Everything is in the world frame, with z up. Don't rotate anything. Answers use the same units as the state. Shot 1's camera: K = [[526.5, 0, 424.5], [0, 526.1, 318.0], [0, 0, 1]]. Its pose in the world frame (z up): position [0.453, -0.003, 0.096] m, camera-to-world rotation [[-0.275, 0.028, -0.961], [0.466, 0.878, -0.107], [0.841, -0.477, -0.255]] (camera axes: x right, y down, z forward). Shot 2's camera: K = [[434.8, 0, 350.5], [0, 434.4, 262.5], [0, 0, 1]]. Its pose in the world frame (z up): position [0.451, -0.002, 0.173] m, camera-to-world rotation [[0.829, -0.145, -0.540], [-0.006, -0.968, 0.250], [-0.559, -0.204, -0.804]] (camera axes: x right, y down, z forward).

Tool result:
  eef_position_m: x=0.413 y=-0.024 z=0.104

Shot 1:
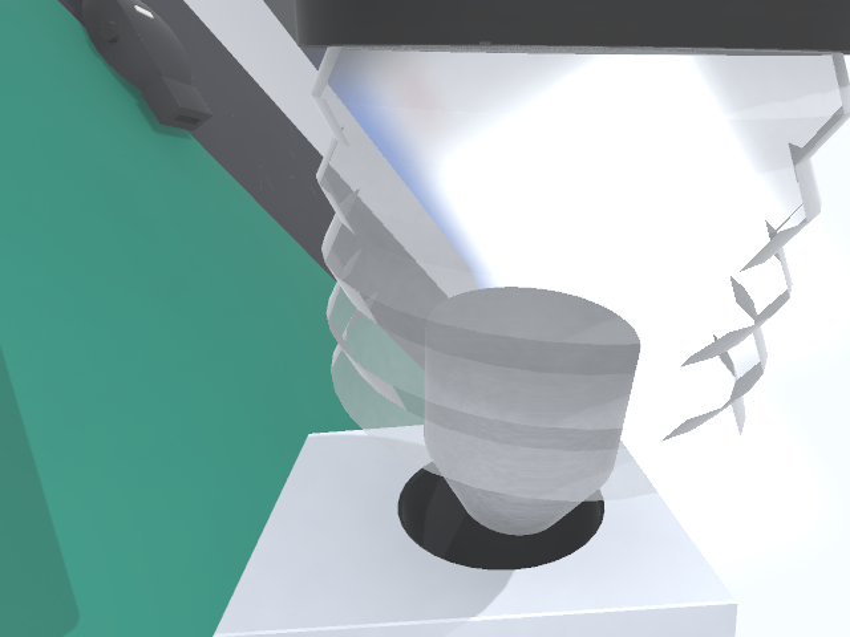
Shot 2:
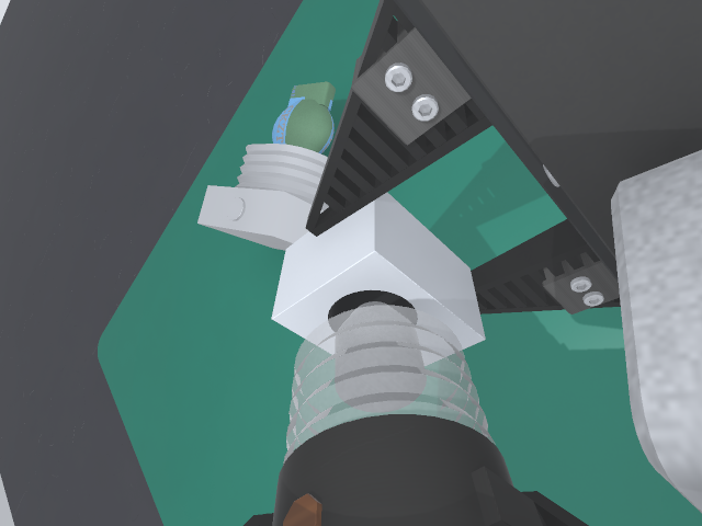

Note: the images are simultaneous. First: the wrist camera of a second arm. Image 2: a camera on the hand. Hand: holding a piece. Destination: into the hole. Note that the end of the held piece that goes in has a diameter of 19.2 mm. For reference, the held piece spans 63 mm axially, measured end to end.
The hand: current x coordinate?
0.413
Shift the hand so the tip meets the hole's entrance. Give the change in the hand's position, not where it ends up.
x=-0.002 y=0.000 z=-0.002
